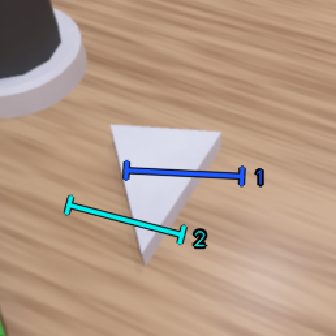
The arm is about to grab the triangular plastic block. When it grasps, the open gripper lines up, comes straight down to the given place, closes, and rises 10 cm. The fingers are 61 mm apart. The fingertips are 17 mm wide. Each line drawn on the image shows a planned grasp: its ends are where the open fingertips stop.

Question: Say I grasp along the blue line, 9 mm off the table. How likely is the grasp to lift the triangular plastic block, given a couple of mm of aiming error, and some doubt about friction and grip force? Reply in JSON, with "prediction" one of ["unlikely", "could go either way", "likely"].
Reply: {"prediction": "unlikely"}
